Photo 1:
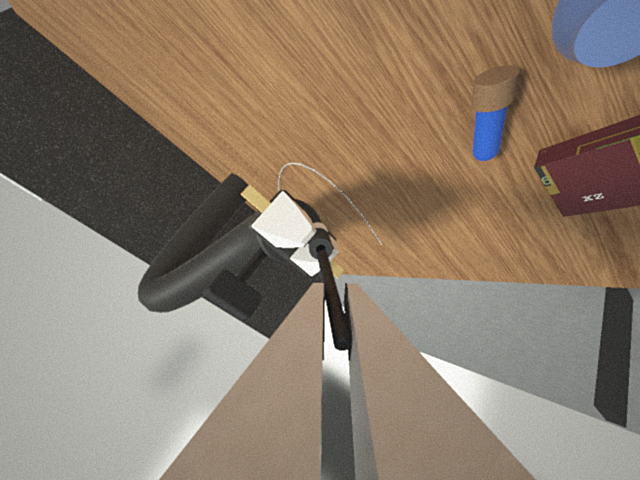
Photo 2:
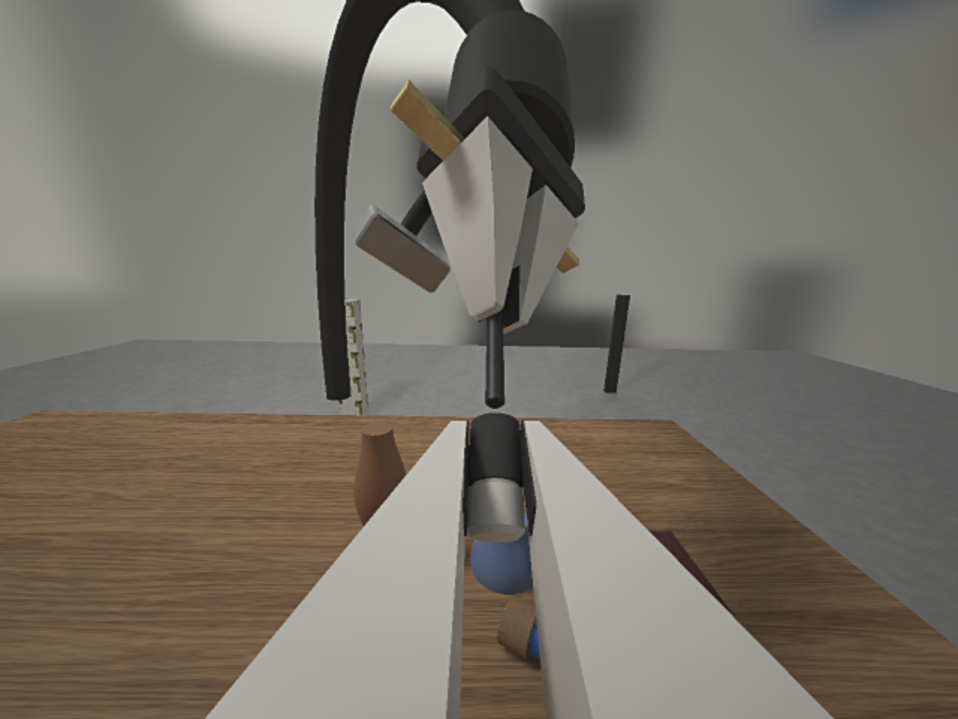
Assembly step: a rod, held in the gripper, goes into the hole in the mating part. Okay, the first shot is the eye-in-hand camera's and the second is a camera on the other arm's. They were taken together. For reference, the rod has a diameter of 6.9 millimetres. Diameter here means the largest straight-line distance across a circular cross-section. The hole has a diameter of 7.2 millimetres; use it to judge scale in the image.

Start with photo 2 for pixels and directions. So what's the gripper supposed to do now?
It's lined up and straight, so push it straight in.
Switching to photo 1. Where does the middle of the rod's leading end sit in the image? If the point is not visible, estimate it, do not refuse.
[322, 254]
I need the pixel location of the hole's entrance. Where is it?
[321, 249]
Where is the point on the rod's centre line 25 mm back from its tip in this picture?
[326, 274]
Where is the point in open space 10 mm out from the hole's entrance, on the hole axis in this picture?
[322, 256]
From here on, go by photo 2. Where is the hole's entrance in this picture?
[495, 424]
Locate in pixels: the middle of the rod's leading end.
[495, 405]
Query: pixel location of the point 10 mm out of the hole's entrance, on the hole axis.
[495, 398]
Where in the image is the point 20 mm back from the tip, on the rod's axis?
[495, 359]
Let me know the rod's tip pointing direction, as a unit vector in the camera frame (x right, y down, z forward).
[-0.03, 0.80, -0.61]
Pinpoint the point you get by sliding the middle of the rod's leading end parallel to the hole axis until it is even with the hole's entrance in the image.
[495, 424]
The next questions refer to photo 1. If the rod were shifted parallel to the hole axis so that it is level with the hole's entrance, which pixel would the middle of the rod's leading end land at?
[321, 249]
